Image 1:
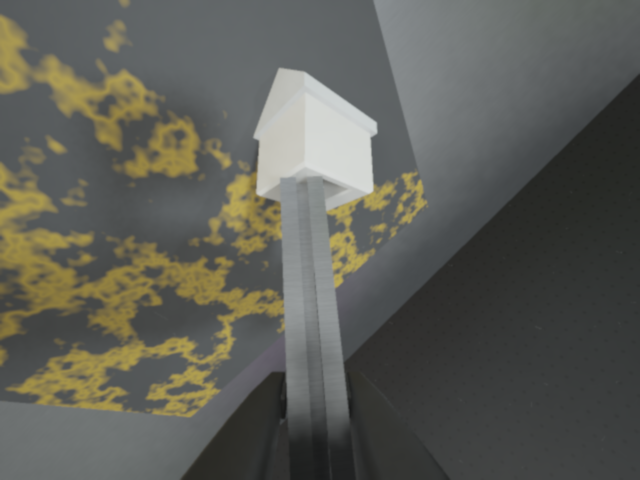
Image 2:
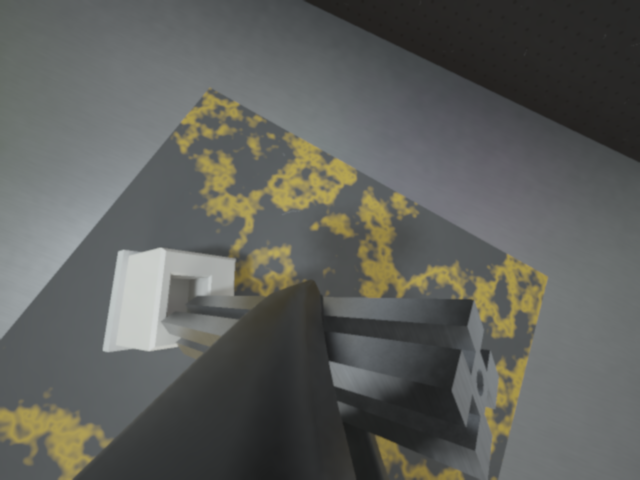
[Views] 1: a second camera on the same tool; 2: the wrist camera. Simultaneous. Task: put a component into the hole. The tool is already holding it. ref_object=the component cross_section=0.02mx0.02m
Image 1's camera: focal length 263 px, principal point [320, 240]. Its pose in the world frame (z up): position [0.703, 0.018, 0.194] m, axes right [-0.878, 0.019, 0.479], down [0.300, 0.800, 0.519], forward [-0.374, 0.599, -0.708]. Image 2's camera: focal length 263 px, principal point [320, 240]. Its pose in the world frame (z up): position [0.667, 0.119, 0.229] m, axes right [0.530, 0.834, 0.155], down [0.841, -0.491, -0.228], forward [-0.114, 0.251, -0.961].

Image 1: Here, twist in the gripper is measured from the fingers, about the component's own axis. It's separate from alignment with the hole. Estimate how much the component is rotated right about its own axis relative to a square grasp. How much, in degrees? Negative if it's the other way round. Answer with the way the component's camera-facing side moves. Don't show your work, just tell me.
2
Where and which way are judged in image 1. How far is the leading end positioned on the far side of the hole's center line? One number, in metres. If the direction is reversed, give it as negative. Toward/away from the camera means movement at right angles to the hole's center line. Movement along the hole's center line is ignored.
-0.0086
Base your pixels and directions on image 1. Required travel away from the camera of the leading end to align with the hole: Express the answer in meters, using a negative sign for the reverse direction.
0.0086
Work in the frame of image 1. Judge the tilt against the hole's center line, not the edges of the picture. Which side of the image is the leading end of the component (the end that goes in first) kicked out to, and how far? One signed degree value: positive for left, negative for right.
5°
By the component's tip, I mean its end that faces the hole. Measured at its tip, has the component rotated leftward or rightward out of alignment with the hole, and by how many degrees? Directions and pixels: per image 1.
Leftward, 5°
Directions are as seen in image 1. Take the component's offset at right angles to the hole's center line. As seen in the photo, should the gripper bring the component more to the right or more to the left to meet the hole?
It should bring it more to the right.
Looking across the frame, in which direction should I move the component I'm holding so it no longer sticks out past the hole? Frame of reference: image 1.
To the right.
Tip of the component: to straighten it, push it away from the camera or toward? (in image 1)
Toward
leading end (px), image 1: [301, 188]
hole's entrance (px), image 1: [322, 191]
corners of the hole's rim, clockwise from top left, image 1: [295, 192], [320, 178], [349, 190], [323, 202]
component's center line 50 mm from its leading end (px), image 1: [308, 286]
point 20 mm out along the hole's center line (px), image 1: [322, 226]
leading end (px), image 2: [191, 323]
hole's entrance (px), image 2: [190, 295]
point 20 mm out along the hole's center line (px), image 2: [214, 294]
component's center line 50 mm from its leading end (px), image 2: [243, 334]
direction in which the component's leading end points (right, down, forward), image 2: [-0.72, 0.14, 0.68]
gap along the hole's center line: 0.0026 m
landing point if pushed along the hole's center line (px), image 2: [188, 323]
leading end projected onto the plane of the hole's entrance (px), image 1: [301, 184]
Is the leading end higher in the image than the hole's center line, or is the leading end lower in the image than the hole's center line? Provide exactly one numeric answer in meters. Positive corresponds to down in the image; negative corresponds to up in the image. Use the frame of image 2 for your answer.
0.0138
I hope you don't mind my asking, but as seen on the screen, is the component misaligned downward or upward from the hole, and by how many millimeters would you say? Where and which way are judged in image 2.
Downward, 13.8 mm
